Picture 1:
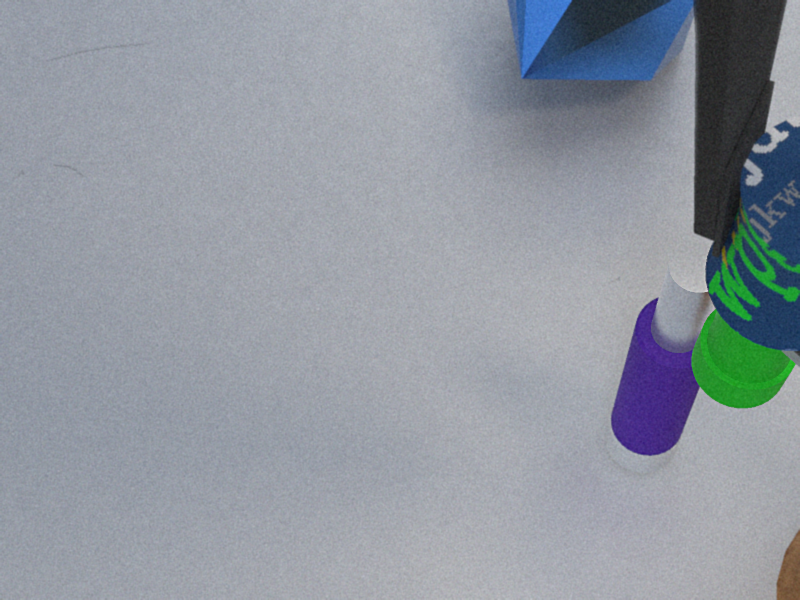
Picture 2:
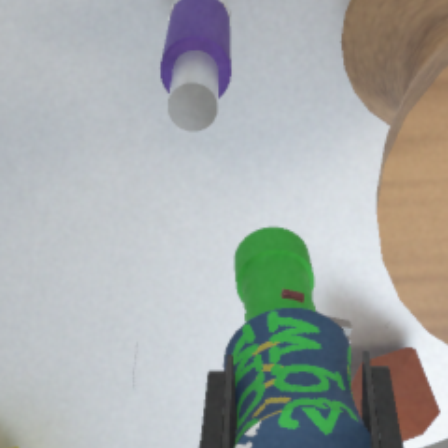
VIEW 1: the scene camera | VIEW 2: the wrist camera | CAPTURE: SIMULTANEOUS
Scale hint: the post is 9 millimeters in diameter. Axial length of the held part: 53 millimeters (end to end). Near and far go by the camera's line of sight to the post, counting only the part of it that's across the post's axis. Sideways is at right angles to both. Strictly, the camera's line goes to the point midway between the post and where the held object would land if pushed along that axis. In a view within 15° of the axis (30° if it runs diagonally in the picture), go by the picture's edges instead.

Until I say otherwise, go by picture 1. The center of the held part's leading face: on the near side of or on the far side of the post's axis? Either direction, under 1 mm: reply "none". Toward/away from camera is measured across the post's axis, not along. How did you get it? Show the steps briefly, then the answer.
Picture 1: leading end at (738, 364), post at (697, 267)
Picture 2: leading end at (271, 259), post at (192, 107)
Let g be the gap along the axis, d the offset away from picture 1's camera, and s the offset to the right in picture 1
s ≈ 10.6 mm
In picture 1 it looks -11.3 mm out along the axis: 0.5 g + 0.86 d - 0.04 s = -11.3
In picture 2 it looks 24.5 mm out along the axis: 0.31 g - 0.92 d - 0.23 s = 24.5
Solving: g = 18.1 mm, d = -23.2 mm
=> near side

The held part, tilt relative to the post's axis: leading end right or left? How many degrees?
2 degrees left

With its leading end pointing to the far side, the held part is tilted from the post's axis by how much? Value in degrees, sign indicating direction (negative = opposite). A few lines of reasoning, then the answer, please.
Leading end at (738, 364)
30 mm back along its center line: (784, 278)
If it were straight, that would be at (783, 261)
The difference has a component of 15.1 px to the near side
At about 7.05 px/mm, that's 15.1 / 7.05 = 2.1 mm
Its back end leans asin(2.1 / 30) = 4° that way, so its leading end points to the far side
=> 4

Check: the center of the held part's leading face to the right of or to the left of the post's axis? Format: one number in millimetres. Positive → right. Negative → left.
10.6
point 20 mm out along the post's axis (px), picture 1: (718, 202)
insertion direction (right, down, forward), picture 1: [0.02, 0.46, 0.89]
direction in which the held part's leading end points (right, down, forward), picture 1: [0.02, 0.39, 0.92]
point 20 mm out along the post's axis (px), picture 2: (189, 146)
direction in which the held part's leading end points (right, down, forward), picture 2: [-0.08, -0.55, 0.83]
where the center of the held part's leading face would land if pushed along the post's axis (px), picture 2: (267, 217)
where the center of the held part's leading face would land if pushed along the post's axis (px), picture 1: (716, 415)

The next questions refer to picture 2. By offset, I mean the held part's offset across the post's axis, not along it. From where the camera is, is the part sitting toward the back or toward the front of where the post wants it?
back

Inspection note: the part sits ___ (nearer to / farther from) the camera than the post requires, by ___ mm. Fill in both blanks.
Farther from, 21.7 mm
